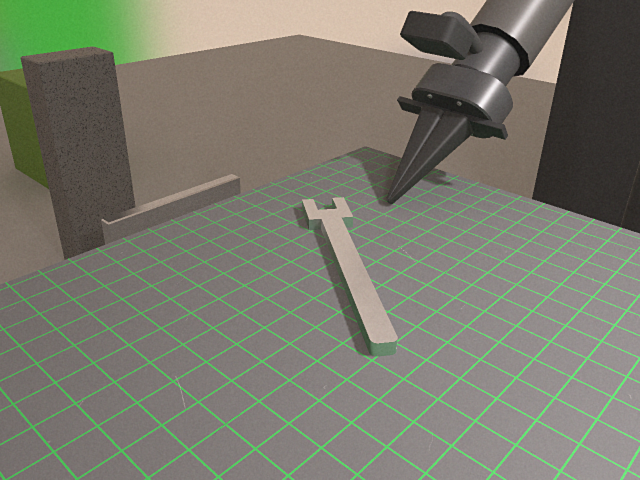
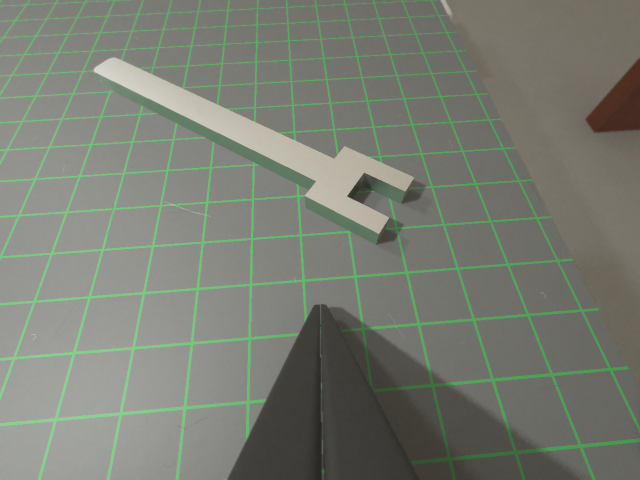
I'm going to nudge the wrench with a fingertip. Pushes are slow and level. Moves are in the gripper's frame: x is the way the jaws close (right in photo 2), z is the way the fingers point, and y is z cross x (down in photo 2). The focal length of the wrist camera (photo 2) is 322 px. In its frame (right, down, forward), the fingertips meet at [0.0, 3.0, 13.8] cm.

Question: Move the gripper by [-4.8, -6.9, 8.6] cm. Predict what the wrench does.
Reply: It slides along with almost no turn.

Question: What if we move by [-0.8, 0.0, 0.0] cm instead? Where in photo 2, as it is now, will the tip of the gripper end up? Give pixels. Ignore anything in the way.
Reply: [301, 310]

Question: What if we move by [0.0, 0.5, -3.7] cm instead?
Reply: [321, 386]

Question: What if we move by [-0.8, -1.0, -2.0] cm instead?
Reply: [298, 318]

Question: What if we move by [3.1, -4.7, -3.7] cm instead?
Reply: [436, 237]
